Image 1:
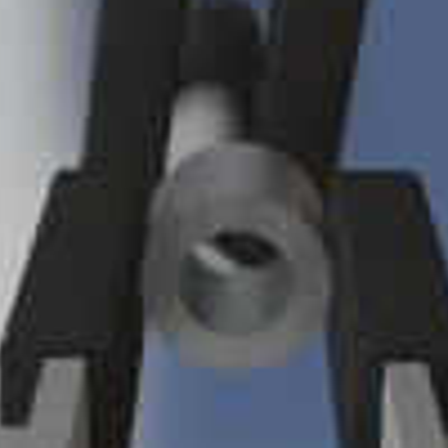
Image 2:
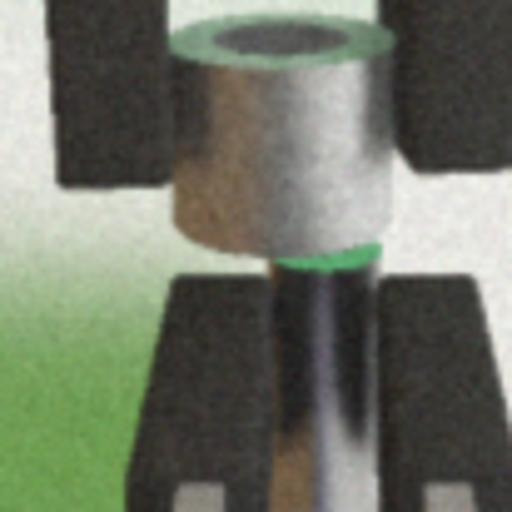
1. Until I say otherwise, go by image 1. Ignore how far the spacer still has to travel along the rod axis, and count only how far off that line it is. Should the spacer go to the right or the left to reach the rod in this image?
The left
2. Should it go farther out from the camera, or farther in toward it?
Farther out from the camera, 10.9 mm.
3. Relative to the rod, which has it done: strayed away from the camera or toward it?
toward
